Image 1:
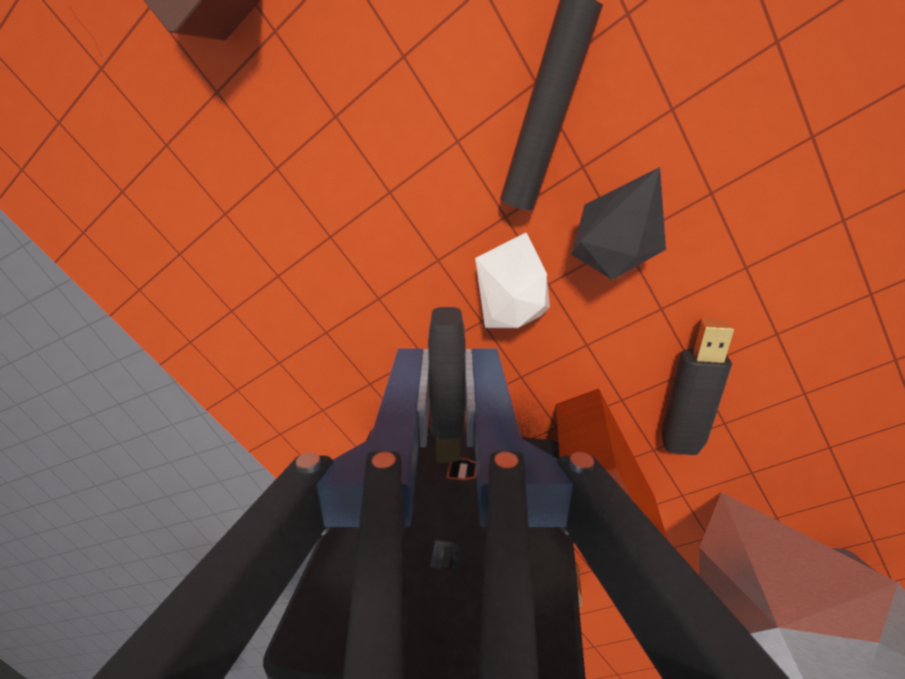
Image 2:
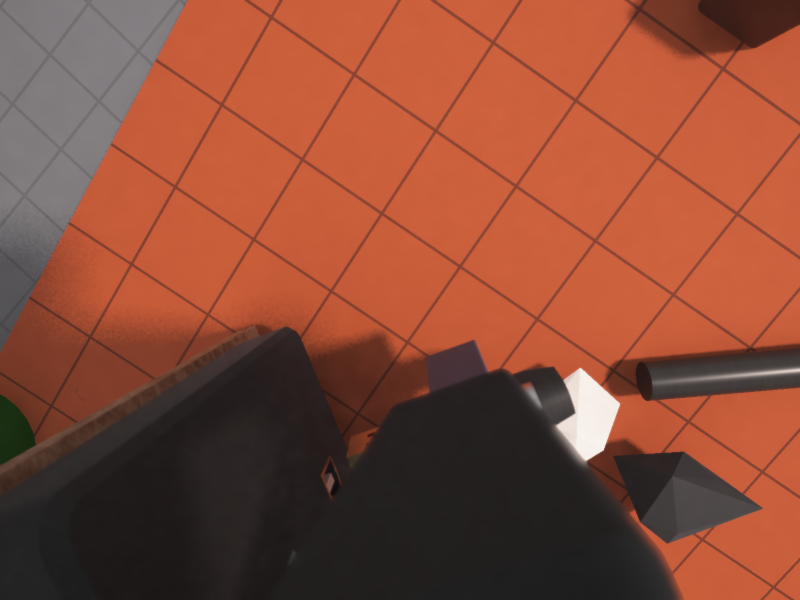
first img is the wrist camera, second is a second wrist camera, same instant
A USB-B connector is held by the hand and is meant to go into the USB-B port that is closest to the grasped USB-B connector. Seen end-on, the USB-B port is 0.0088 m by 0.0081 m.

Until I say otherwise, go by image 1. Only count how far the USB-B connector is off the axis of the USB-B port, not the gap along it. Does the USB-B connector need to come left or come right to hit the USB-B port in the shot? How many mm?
Right, 4.7 mm

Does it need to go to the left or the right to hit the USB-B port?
right

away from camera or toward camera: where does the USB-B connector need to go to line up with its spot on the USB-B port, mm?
away from camera, 1.3 mm

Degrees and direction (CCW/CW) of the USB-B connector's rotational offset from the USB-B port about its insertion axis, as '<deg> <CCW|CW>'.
9 CCW
